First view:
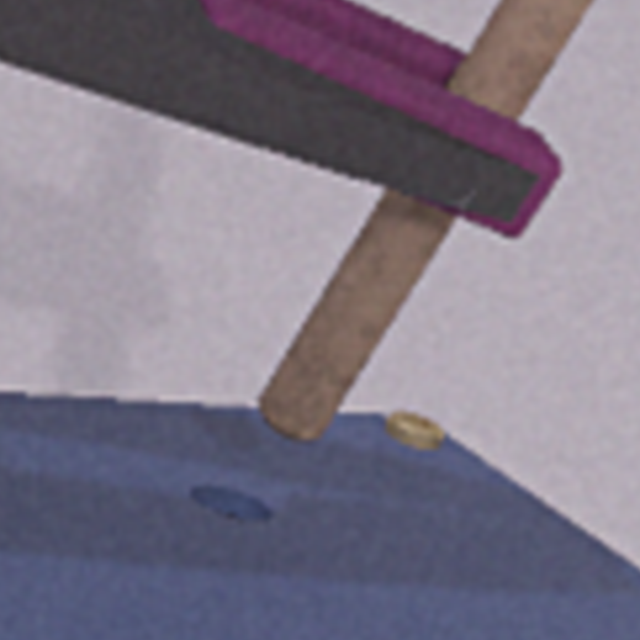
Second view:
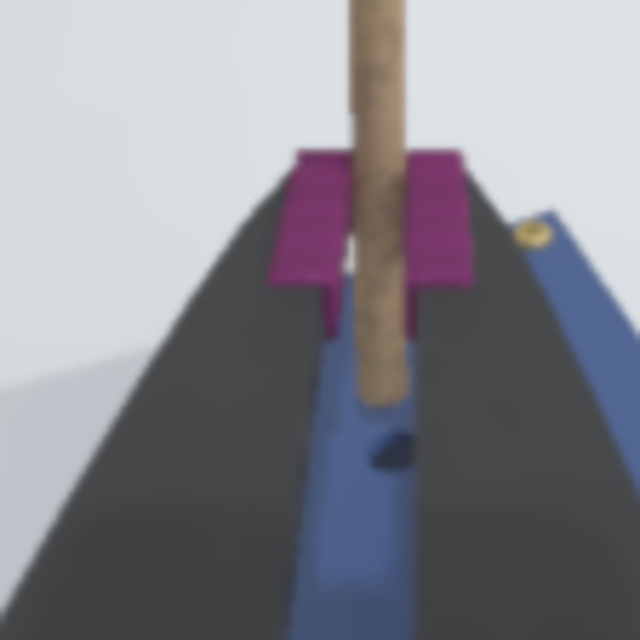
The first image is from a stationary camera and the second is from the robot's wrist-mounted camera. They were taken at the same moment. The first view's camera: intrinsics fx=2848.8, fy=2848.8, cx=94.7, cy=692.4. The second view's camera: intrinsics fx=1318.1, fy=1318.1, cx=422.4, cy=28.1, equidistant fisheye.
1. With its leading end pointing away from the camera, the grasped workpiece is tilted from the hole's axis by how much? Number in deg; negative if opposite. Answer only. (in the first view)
4
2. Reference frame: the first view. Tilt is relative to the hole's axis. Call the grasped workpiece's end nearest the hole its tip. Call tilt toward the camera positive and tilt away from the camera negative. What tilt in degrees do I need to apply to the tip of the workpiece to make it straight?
+4°
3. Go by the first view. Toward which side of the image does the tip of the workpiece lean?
Left
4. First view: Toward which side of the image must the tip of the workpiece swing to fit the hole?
Right
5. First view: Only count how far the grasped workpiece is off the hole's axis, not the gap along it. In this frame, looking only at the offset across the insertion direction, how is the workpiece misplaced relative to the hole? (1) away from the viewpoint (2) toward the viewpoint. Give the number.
1
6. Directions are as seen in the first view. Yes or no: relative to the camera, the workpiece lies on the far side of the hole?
Yes
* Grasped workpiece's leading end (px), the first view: (283, 427)
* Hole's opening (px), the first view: (231, 503)
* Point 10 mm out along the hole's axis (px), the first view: (266, 391)
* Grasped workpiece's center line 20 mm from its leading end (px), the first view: (409, 223)
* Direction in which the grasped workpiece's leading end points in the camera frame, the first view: [-0.46, 0.76, 0.46]
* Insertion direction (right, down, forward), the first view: [-0.26, 0.88, 0.40]
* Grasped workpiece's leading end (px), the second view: (382, 397)
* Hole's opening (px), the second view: (394, 451)
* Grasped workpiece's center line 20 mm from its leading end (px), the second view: (379, 254)
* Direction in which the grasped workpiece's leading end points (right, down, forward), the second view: [0.00, 0.95, 0.31]
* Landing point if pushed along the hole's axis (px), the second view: (392, 437)
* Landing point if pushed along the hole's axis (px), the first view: (258, 506)
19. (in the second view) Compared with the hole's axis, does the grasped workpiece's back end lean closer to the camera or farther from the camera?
Farther
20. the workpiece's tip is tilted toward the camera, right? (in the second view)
yes
